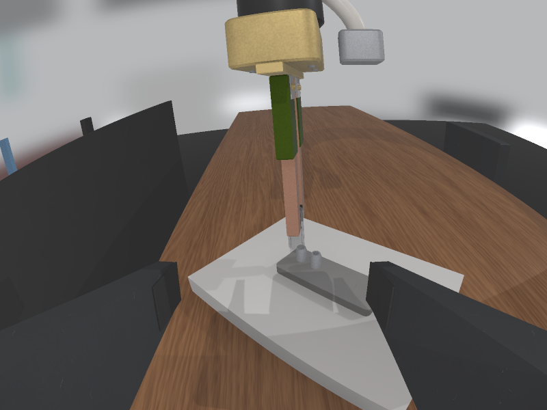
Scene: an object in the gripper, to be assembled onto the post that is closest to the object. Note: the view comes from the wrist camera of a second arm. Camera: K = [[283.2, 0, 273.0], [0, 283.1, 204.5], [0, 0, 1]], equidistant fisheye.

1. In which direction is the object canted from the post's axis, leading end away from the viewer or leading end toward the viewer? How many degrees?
toward, 4°
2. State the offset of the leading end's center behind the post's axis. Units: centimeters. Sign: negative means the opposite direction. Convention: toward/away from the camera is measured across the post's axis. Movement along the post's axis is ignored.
0.04
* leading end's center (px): [296, 245]
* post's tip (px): [301, 247]
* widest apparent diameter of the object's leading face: 16 px
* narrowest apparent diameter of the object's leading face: 8 px
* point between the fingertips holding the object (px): [296, 225]
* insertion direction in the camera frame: [0.07, 0.89, 0.45]
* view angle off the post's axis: 54°
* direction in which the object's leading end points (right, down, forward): [0.08, 0.92, 0.38]
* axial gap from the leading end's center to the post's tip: 0.11 cm
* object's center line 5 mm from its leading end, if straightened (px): [296, 241]
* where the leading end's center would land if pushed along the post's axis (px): [296, 246]
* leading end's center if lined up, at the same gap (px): [301, 246]
